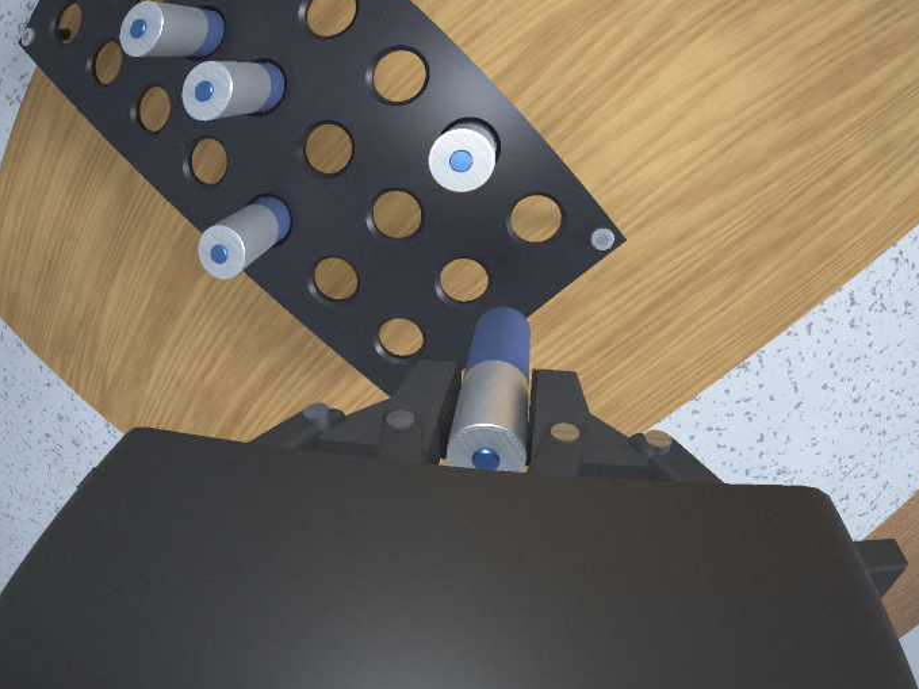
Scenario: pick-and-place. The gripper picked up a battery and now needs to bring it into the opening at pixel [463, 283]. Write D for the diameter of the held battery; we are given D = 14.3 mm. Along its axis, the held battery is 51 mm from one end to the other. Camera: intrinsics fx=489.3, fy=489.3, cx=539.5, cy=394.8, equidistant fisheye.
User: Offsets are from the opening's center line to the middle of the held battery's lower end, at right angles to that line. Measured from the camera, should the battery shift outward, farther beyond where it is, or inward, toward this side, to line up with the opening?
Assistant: Inward

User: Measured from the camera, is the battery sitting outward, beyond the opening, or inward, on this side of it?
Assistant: Outward

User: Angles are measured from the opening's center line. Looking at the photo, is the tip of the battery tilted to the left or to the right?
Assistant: To the right.

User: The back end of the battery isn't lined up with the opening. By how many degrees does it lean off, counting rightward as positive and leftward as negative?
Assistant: -4.6°

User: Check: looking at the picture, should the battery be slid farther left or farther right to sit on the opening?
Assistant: Farther left

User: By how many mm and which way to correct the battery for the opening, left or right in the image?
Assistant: 11.8 mm left
